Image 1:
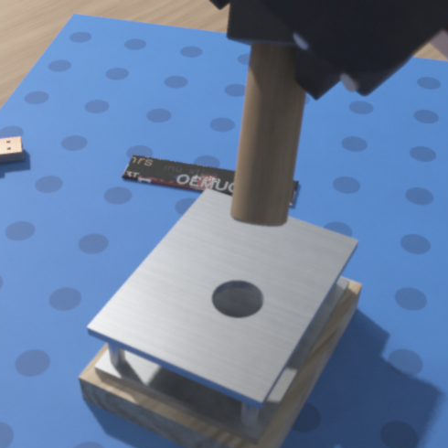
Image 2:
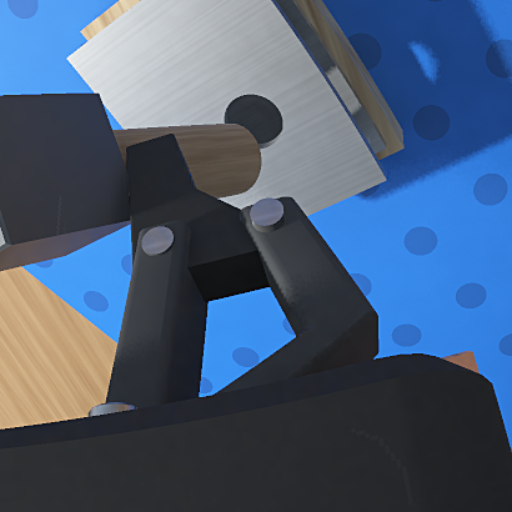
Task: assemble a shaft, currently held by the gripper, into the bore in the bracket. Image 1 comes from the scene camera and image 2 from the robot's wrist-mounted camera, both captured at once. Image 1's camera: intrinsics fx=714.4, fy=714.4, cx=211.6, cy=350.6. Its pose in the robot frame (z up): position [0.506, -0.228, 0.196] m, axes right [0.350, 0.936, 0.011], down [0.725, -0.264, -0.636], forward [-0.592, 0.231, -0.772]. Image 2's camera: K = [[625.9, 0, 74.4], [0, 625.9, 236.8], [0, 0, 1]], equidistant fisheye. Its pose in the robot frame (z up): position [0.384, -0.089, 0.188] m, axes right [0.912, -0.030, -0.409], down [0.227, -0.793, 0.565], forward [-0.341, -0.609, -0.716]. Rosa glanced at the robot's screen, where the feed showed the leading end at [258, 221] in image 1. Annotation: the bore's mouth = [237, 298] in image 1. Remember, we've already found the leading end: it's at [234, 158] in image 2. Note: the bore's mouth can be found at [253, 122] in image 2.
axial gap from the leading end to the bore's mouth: 29.9 mm
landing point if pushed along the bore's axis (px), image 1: [252, 295]
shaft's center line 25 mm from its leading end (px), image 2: [160, 168]
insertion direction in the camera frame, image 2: [0.41, -0.57, 0.72]

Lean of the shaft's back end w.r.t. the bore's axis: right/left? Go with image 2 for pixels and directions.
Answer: left

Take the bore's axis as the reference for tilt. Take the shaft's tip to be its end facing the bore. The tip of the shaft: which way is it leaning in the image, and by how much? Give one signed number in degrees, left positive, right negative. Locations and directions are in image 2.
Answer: -30°
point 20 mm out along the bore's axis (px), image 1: [240, 250]

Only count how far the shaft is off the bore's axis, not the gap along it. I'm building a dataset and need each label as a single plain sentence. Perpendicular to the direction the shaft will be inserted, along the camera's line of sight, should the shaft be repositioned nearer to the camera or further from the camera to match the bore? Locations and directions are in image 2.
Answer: It should be repositioned further from the camera.

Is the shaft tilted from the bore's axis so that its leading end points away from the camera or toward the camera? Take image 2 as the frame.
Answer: away
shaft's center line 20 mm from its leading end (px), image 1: [268, 148]
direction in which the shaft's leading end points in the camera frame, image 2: [0.76, -0.16, 0.63]
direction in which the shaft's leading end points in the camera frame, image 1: [-0.11, 0.94, 0.33]
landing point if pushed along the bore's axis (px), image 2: [256, 106]
